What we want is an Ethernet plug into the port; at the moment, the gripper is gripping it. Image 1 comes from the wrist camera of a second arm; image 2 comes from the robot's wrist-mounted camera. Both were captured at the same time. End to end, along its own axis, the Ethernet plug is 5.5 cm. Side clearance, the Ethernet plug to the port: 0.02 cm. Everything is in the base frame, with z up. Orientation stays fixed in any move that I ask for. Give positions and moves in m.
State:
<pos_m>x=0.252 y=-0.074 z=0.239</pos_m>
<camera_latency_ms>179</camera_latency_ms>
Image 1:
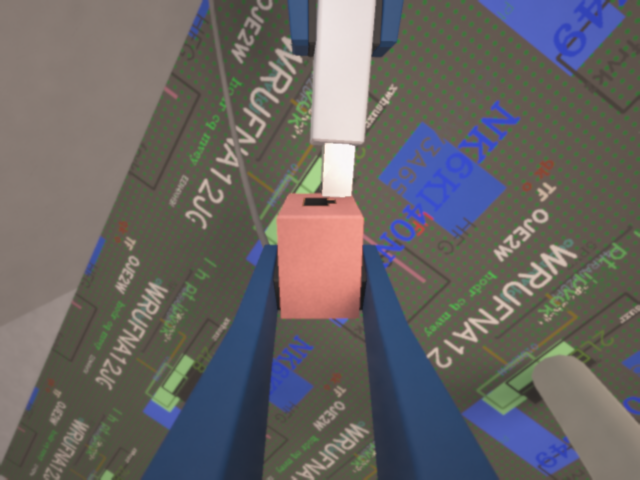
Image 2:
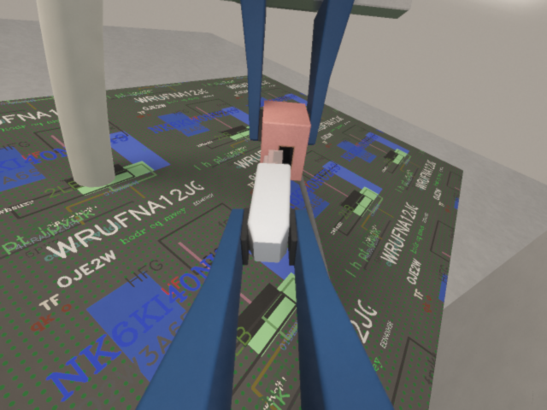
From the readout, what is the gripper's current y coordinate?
-0.074
